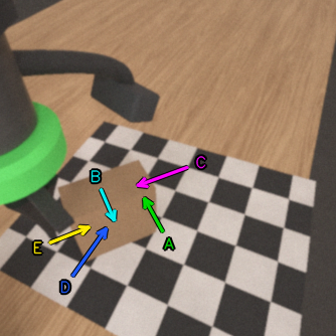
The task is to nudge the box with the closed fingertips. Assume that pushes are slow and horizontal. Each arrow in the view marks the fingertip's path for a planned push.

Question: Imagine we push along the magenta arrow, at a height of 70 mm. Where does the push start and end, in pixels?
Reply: From (187, 167) to (138, 185)

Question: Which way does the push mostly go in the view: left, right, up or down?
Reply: left

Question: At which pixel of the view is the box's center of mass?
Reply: (111, 211)

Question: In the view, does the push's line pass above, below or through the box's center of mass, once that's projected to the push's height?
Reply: Through it

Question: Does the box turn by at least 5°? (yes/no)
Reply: no
